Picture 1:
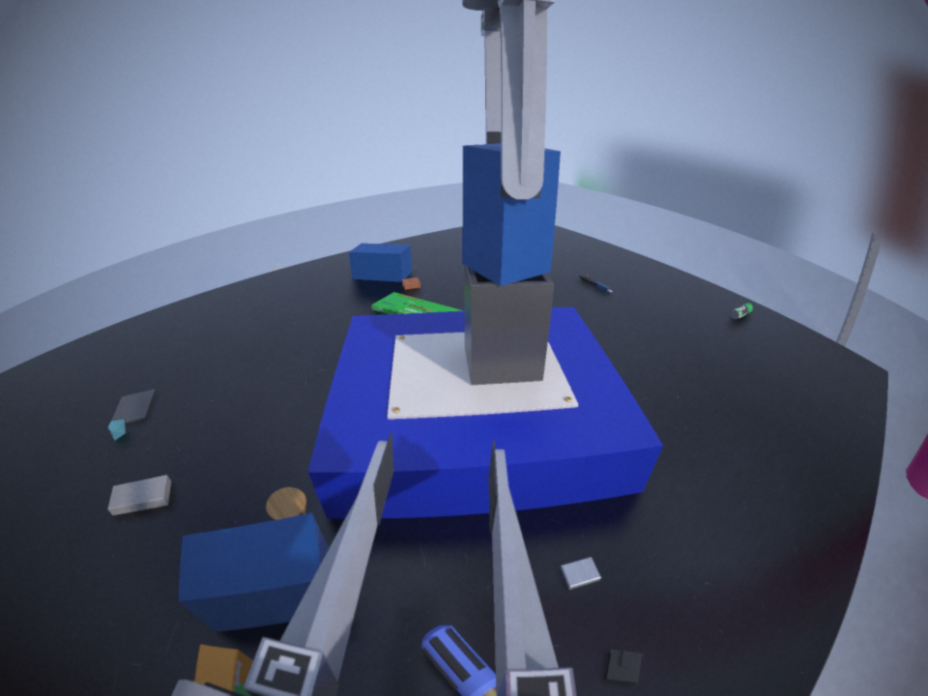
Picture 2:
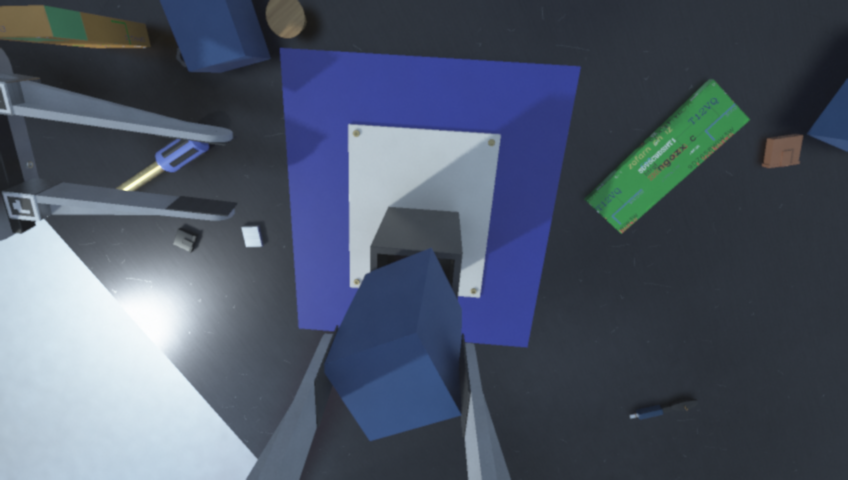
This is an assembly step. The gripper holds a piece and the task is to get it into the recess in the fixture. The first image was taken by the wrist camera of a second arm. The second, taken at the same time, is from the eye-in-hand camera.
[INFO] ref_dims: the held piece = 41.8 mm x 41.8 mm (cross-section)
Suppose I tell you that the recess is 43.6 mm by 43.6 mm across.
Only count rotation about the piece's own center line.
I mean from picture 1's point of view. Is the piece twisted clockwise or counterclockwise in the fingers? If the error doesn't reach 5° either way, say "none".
Counterclockwise

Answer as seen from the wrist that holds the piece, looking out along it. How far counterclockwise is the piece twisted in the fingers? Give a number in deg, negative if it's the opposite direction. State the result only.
29

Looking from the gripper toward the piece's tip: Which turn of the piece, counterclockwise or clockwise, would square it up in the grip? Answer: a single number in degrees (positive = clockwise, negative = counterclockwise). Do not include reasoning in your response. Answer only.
29

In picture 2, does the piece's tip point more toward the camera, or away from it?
Away
